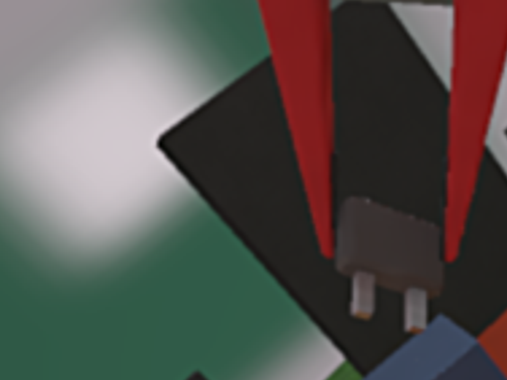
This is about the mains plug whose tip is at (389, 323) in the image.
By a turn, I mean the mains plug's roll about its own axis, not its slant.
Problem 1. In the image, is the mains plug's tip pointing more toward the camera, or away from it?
toward
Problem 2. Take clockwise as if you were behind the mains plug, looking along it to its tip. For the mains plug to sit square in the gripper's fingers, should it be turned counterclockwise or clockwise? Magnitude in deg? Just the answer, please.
clockwise, 29°
